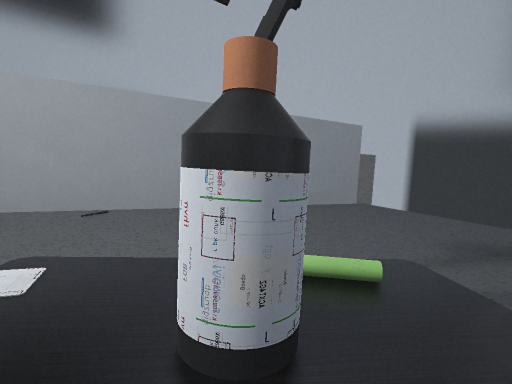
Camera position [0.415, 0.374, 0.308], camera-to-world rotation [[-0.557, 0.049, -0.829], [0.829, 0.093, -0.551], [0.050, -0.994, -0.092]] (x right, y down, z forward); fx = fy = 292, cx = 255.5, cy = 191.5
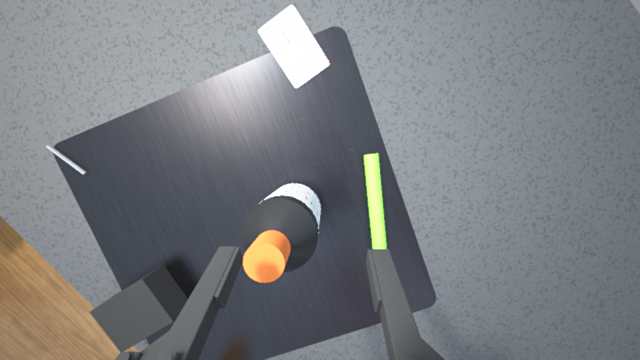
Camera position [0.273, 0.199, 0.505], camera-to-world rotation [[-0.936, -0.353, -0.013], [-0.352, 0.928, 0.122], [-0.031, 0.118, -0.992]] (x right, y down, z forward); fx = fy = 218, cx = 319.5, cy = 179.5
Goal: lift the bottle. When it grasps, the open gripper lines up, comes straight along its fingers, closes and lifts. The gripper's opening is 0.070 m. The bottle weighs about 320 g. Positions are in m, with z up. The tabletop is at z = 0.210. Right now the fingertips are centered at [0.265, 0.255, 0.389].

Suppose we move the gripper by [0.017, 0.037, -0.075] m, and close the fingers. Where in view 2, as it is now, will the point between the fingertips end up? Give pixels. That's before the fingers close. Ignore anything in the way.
[280, 246]

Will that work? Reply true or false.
true

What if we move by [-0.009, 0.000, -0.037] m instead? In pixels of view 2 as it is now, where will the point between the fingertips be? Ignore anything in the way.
[320, 235]

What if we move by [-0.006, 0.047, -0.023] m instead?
[291, 302]

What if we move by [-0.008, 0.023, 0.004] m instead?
[302, 299]

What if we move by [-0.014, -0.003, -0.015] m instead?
[329, 246]

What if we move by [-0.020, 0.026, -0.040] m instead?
[322, 269]

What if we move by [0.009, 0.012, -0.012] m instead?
[286, 257]

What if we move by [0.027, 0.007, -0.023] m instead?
[265, 234]

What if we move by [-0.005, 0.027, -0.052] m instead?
[305, 256]
